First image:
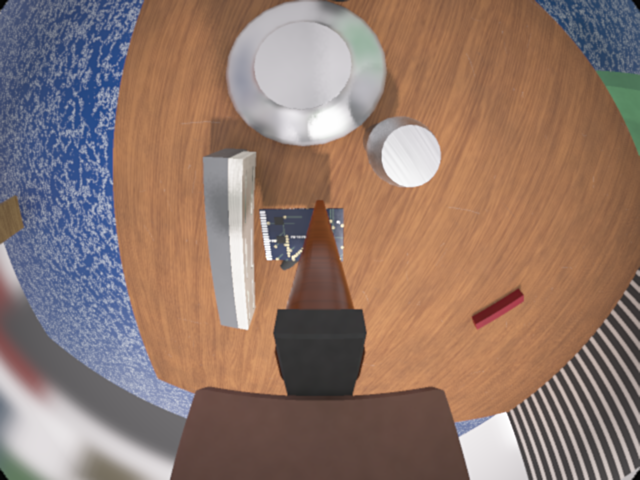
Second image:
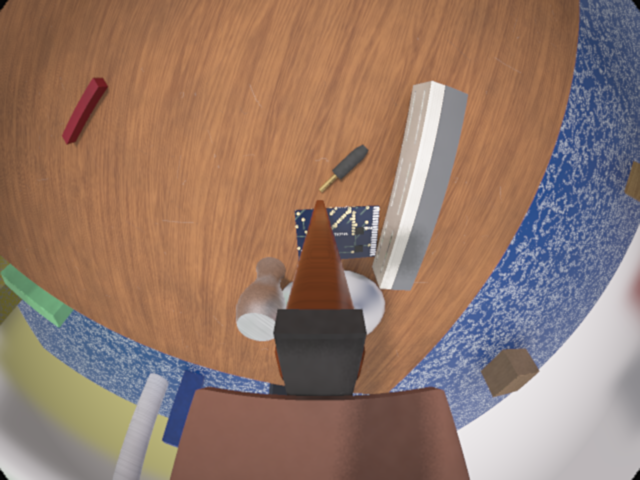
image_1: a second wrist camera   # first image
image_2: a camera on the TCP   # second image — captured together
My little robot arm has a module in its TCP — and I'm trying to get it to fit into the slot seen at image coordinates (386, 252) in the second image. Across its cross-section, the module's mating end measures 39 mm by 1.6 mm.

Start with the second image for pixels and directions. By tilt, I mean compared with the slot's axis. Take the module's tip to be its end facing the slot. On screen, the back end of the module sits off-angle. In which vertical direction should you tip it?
Up
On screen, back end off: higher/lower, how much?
Lower, 9.8°
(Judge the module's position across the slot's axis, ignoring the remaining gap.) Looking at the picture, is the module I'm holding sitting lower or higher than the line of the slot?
higher
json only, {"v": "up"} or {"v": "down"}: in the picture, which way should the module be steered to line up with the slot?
{"v": "down"}
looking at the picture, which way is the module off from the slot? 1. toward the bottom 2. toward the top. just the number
2
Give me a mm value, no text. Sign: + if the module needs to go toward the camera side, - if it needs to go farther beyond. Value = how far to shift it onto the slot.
-20.2
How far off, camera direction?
20.2 mm too close to the camera.
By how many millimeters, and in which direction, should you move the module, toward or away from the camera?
20.2 mm away from the camera
